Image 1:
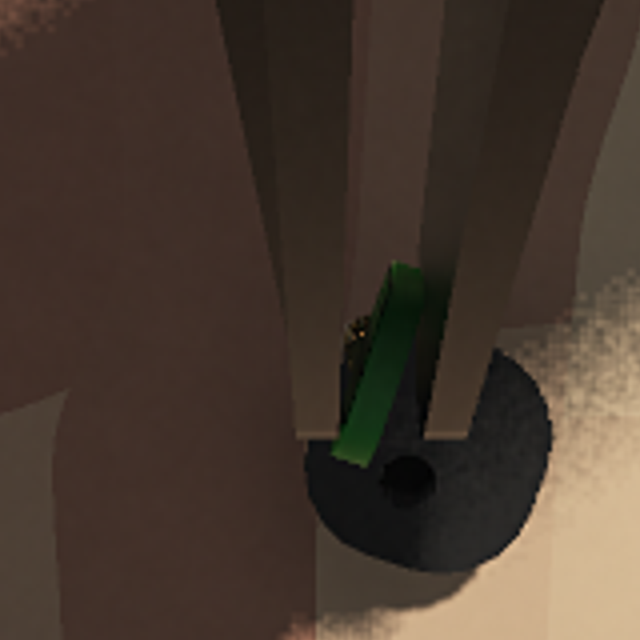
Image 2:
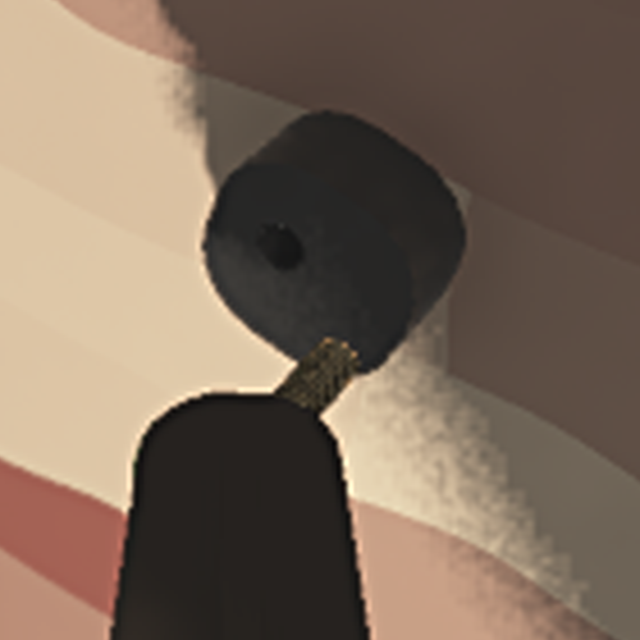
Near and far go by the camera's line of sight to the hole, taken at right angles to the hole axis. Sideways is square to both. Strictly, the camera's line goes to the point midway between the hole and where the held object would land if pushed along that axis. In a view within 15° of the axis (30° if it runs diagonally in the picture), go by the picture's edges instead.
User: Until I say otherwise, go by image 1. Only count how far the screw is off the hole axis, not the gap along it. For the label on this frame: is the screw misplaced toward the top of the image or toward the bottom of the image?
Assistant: Top
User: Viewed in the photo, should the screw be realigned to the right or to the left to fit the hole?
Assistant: Right
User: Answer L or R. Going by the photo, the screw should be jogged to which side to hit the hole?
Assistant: R
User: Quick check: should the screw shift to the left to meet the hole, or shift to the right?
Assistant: It should shift to the right.
